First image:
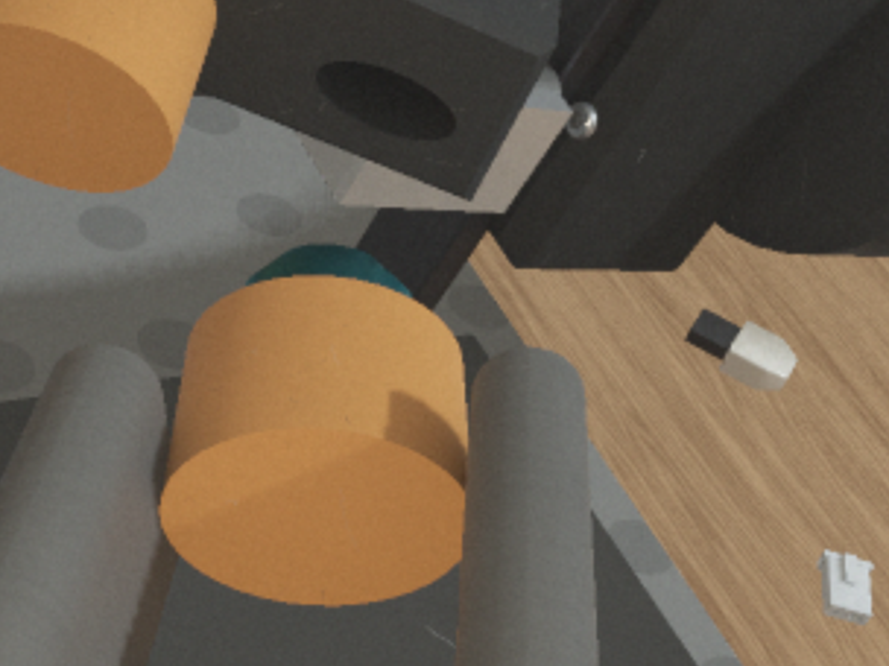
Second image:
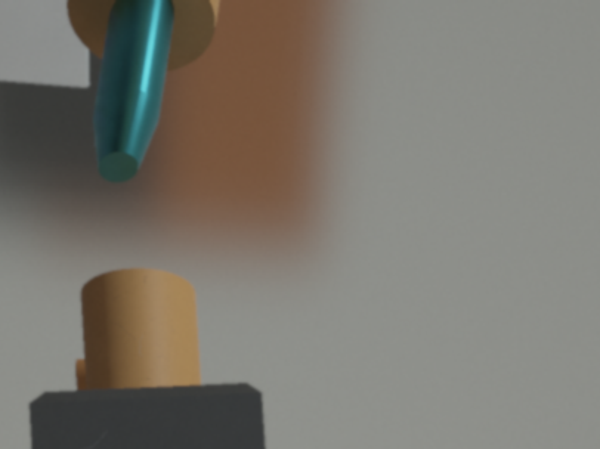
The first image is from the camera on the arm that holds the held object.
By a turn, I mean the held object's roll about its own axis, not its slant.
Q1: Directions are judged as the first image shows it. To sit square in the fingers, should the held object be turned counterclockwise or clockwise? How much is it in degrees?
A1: Counterclockwise, 8°

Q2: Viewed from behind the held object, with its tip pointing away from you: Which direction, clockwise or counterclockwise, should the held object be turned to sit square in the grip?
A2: Counterclockwise

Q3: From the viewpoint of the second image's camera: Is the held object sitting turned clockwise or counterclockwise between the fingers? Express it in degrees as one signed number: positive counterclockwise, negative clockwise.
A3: 8

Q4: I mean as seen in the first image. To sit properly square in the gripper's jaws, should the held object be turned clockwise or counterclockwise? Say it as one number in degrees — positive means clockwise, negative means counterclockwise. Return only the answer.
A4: -8
